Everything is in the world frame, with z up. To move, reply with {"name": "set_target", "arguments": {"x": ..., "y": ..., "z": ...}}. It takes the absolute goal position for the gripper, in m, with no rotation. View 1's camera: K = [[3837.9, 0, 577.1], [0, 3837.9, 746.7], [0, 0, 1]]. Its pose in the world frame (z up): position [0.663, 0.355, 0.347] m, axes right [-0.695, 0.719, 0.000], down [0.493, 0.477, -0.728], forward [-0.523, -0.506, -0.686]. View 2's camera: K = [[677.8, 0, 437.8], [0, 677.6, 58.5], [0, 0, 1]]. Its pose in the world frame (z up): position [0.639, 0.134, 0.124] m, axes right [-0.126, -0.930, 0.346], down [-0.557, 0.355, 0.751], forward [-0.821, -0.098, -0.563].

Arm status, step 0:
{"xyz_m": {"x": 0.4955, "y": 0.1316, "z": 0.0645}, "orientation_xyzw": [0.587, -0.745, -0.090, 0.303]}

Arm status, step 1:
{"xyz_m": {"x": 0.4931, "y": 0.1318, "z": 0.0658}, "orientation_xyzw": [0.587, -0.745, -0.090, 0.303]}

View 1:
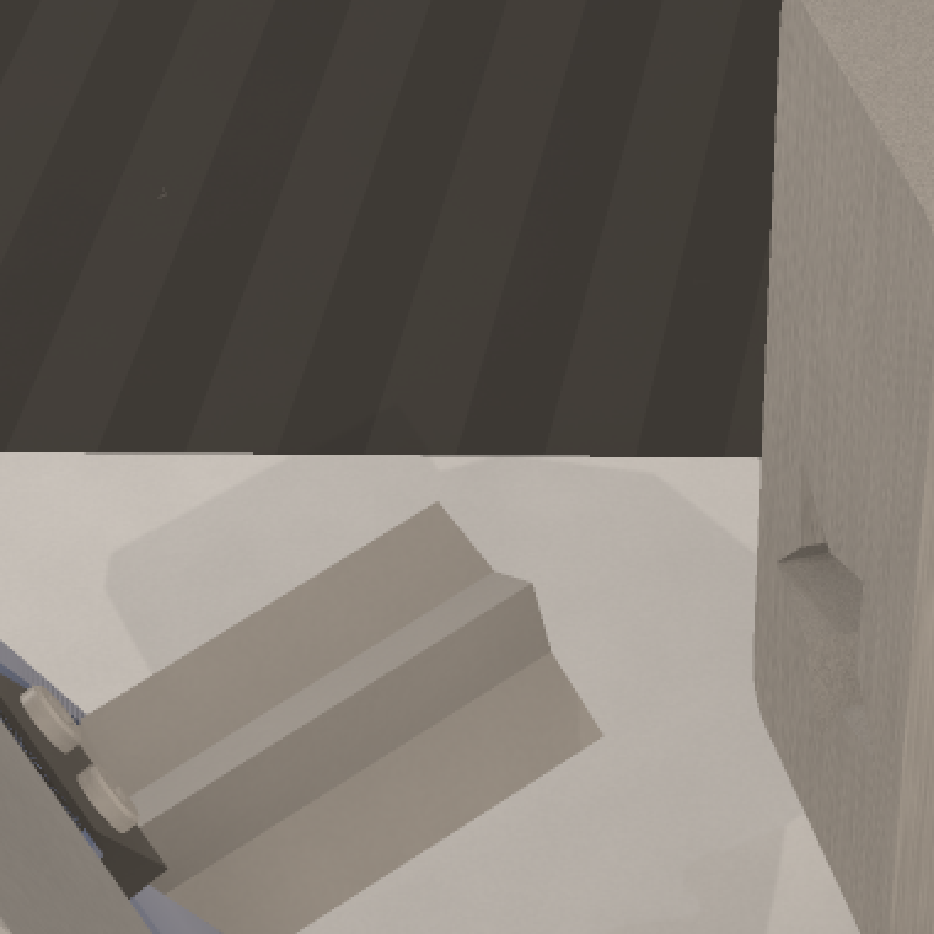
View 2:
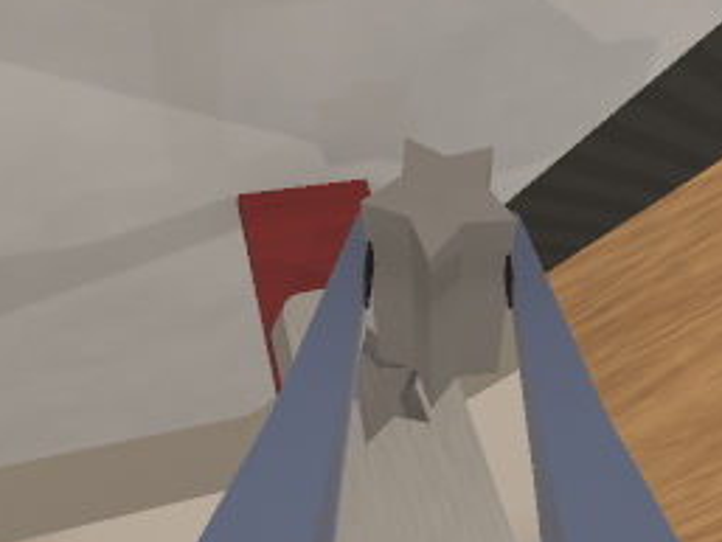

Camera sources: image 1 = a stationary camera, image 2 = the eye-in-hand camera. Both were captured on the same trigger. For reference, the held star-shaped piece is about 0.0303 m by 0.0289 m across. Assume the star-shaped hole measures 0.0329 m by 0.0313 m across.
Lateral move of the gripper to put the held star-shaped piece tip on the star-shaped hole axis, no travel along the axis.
{"name": "set_target", "arguments": {"x": 0.4951, "y": 0.1352, "z": 0.0629}}
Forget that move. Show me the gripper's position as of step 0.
{"x": 0.4955, "y": 0.1316, "z": 0.0645}
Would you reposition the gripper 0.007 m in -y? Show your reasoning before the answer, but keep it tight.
Now at {"x": 0.4931, "y": 0.1318, "z": 0.0658}
Move by {"x": 0.0000, "y": -0.0070, "z": 0.0000}
x: 0.4931 + 0.0000 = 0.4931
y: 0.1318 - 0.0070 = 0.1248
z: 0.0658 + 0.0000 = 0.0658
Answer: {"name": "set_target", "arguments": {"x": 0.4931, "y": 0.1248, "z": 0.0658}}
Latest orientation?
[0.587, -0.745, -0.090, 0.303]
